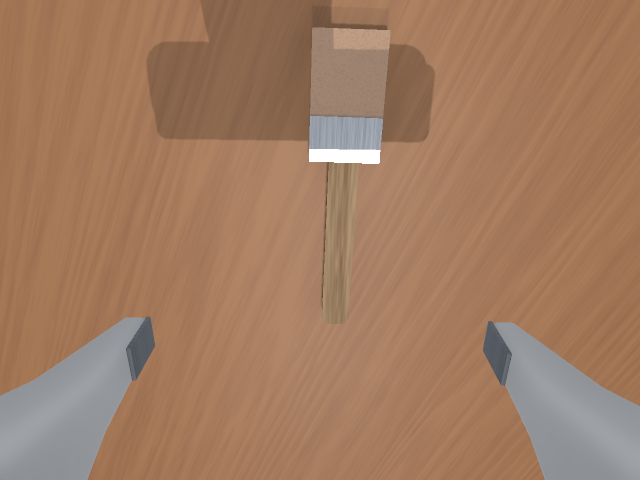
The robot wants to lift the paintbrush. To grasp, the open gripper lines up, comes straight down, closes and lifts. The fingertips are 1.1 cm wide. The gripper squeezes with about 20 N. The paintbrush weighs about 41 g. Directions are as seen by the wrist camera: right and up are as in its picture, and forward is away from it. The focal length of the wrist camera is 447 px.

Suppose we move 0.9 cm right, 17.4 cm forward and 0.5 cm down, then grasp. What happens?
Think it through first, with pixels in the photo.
Open fingertips: [261, 287] and [404, 289]
Their height above the table: 0.4 cm
Way in: clear.
The fingers overlap it by 0.8 cm from their tips.
Width at the pads: 1.8 cm
Once gripped, the pads press on it head-on.
Weight: about 41 g
Center of mass: [343, 166], 8.6 cm horizontally from the middle of where it's gripped
The pads can hold that.
Answer: It's held firmly, and lifts cleanly.

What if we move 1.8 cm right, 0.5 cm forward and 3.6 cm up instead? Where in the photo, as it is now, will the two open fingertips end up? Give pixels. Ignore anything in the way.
[217, 210] and [537, 214]

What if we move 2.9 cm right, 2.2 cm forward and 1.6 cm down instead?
[259, 363] and [545, 367]

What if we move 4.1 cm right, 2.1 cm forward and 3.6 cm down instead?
[295, 423] and [581, 427]

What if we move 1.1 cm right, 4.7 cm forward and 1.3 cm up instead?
[223, 275] and [468, 278]
